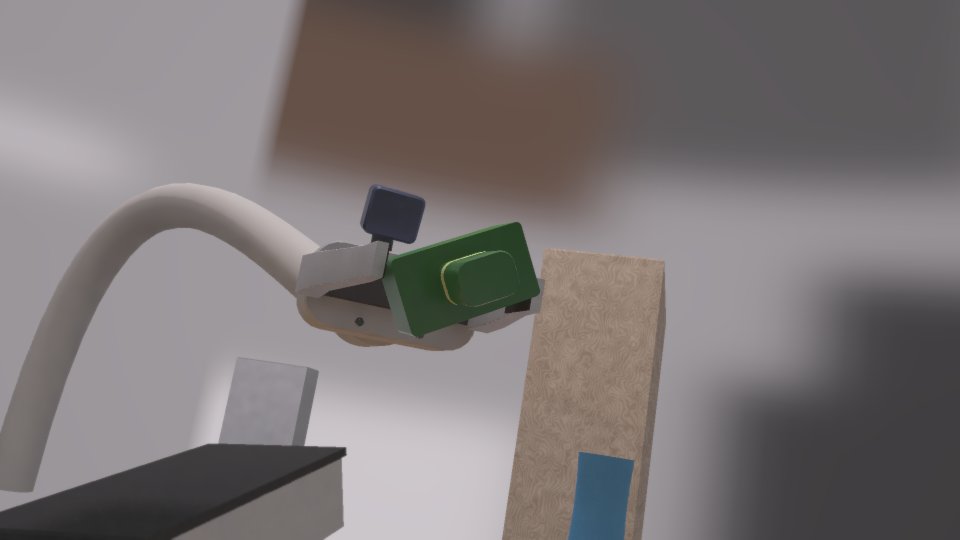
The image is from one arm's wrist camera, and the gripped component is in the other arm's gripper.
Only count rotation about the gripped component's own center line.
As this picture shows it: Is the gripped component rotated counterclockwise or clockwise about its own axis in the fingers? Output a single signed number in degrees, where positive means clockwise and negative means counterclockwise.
-29
